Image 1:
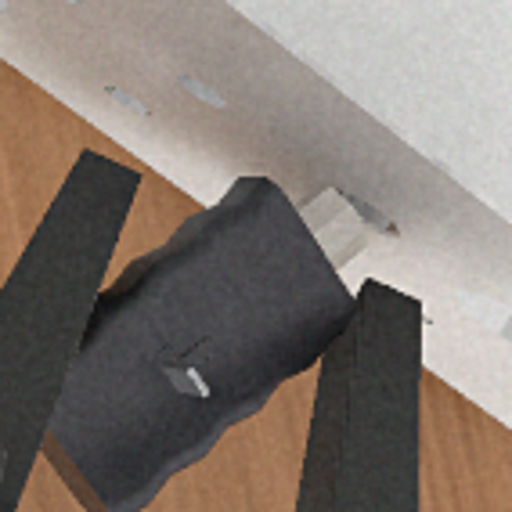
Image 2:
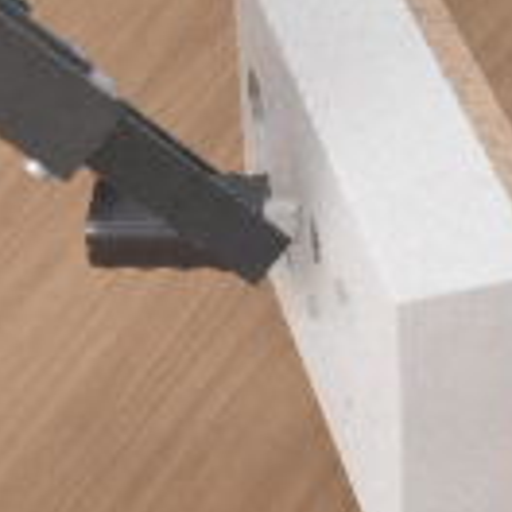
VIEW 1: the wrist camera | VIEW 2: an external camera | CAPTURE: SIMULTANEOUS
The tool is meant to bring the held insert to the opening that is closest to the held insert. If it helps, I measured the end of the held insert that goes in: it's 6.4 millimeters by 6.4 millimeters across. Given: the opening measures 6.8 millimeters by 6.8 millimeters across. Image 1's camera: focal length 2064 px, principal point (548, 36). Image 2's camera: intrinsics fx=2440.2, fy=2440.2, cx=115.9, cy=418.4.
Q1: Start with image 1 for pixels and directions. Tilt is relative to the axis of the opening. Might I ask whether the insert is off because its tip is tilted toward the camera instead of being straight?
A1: No

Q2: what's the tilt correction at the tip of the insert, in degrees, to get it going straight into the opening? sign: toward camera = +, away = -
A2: +7.1°

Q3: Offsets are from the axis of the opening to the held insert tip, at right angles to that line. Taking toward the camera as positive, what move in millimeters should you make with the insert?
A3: -3 mm

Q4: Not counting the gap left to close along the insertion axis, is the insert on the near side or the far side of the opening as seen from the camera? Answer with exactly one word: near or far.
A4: near
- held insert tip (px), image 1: (343, 215)
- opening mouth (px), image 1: (361, 212)
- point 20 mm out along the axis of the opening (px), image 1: (242, 406)
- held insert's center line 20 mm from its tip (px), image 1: (166, 358)
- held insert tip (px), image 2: (298, 222)
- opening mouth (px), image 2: (314, 240)
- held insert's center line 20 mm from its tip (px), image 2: (169, 220)
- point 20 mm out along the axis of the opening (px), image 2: (186, 265)
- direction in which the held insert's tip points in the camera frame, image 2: [0.99, 0.03, -0.17]
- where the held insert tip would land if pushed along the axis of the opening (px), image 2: (310, 220)
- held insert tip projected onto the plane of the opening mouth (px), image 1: (354, 198)

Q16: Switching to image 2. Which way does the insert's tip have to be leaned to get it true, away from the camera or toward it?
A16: Away

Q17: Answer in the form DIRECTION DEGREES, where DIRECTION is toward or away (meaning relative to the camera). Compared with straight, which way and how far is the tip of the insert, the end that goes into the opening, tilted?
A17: toward 15.5
